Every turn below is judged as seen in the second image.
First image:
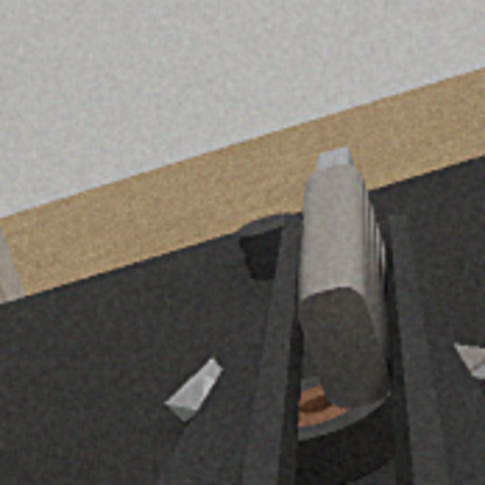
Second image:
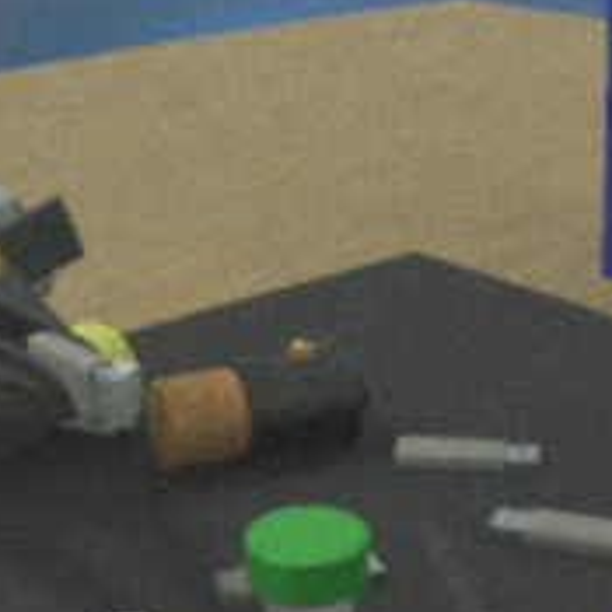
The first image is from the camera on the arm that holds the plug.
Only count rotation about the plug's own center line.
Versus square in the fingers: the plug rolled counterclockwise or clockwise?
clockwise
